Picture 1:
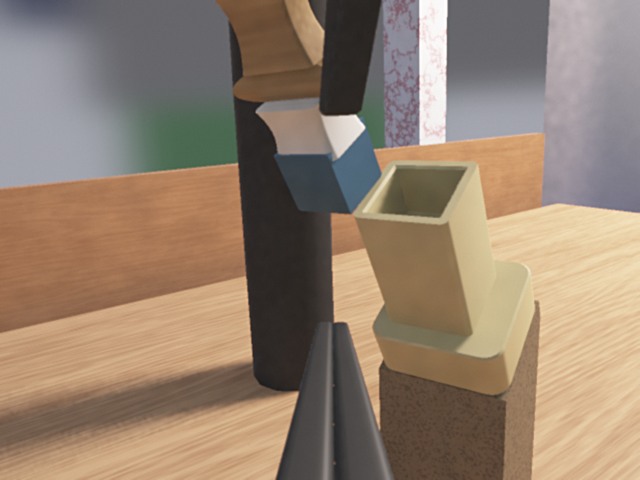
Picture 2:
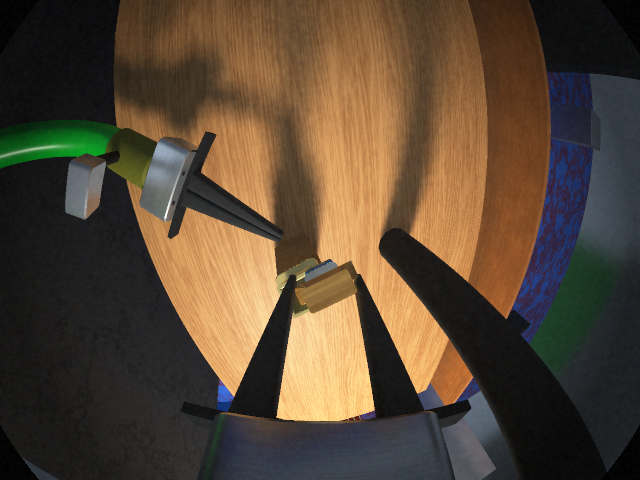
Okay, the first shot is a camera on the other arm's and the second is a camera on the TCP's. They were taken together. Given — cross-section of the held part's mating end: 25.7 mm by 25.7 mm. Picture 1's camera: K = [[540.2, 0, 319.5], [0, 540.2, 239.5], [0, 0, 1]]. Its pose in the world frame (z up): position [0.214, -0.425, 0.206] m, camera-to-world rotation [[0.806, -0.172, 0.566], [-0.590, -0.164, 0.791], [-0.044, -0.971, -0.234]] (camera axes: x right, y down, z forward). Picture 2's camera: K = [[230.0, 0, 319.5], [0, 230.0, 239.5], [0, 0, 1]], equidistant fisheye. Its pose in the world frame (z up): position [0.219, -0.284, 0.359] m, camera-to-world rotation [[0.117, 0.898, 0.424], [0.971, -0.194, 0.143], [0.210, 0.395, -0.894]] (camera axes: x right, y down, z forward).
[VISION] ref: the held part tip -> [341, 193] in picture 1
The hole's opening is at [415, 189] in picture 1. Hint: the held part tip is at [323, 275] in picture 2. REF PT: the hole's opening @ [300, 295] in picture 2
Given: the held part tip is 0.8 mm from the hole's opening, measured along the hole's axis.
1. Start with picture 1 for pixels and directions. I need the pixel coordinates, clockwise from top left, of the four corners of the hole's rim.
[395, 166], [465, 167], [438, 216], [365, 210]
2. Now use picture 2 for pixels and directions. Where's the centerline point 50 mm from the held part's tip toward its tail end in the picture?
[326, 283]
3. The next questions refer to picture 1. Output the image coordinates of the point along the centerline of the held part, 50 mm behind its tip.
[295, 79]
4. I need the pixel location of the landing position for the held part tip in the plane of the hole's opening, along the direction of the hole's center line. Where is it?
[341, 195]
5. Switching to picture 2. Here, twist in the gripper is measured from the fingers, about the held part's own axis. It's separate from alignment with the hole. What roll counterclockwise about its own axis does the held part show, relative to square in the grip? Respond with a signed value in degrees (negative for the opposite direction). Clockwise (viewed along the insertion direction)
+25
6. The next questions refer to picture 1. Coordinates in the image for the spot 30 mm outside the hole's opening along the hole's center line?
[397, 119]
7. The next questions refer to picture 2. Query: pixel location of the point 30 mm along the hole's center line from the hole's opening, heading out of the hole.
[297, 302]
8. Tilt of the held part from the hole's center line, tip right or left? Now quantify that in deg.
Left, 3°
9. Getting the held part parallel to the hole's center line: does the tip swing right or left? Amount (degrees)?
Right, 3°
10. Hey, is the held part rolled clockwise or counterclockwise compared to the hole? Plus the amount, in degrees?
Clockwise, 3°
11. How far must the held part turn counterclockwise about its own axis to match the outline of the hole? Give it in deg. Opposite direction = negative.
+3
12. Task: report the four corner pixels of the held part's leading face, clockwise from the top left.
[307, 270], [329, 259], [340, 281], [317, 292]
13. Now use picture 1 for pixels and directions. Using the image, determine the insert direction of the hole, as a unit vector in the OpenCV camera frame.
[0.31, 0.75, 0.59]
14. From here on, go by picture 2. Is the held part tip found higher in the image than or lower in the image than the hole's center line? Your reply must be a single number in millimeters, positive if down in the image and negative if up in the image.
-20
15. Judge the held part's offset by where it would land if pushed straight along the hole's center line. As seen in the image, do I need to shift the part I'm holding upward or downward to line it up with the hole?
downward
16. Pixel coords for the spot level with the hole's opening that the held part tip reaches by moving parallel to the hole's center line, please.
[323, 275]
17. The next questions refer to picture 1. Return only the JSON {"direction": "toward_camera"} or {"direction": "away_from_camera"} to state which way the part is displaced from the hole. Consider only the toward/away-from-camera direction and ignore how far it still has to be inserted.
{"direction": "away_from_camera"}
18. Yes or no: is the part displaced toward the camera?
No
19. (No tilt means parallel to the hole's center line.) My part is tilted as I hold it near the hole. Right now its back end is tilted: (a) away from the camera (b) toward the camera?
a
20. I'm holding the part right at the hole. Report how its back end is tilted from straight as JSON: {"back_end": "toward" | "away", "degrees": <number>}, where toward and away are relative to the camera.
{"back_end": "away", "degrees": 2}
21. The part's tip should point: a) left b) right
a
